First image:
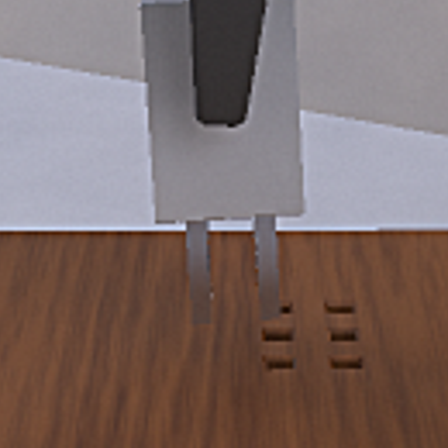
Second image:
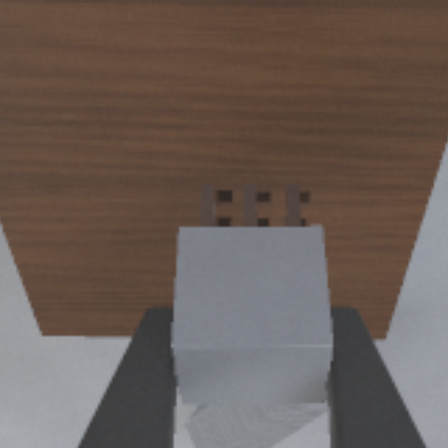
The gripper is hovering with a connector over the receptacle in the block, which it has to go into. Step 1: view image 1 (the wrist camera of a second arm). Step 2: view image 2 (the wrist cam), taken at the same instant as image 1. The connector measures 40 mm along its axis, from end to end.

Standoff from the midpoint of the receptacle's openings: 7 mm
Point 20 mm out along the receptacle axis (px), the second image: [263, 288]
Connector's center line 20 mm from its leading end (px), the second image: [251, 283]
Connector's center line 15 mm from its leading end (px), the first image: [227, 174]
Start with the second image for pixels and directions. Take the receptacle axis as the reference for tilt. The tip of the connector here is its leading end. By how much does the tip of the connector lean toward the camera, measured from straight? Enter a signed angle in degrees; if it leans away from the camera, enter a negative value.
-4°
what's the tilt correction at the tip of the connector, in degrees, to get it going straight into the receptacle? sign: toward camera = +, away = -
+4°
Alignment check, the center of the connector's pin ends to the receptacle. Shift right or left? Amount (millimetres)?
2 mm right
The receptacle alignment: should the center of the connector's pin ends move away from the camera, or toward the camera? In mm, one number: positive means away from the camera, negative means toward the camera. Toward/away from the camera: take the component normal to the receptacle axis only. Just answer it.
10
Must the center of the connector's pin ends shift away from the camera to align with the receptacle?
Yes
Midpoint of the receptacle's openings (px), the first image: [311, 334]
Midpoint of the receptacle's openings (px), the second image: [262, 211]
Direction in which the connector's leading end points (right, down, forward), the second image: [-0.01, -0.80, 0.60]
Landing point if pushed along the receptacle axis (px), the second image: [249, 178]
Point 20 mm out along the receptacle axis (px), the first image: [313, 182]
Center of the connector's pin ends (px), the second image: [250, 205]
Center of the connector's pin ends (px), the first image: [234, 291]
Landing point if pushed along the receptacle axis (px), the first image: [234, 344]
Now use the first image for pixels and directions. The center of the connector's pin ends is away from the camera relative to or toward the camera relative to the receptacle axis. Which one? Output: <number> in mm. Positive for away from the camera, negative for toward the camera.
-3
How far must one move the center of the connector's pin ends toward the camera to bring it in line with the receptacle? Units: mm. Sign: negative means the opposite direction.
-3
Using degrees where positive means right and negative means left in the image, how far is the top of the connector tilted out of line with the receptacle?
-4°
